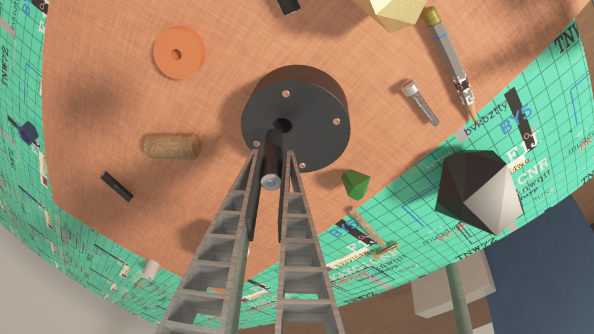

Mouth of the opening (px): (282,126)
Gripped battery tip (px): (274,135)
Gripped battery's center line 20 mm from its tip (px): (273,154)
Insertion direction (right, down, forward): [0.09, -0.65, 0.75]
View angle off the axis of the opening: 33°
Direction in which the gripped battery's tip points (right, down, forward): [-0.03, -0.58, 0.81]
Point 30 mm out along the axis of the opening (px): (274,157)
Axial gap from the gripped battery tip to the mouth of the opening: 8.9 mm
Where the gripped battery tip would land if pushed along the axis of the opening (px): (276,127)
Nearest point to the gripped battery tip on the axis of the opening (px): (280,134)

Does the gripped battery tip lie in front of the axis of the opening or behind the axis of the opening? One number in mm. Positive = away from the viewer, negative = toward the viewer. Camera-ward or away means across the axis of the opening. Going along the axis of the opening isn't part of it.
+1.7

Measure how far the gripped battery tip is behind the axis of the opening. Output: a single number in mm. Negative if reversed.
+1.7

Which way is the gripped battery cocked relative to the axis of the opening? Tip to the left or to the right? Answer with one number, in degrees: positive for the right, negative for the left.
-6

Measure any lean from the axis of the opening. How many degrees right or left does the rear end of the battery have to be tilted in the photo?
6° left.

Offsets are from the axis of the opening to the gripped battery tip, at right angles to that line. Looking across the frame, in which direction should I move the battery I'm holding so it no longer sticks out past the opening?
To the right.

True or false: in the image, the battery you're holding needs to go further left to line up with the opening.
False

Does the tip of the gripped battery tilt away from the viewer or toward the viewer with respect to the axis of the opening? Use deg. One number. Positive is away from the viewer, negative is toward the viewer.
+7

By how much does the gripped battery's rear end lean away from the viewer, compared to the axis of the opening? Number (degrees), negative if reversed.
-7
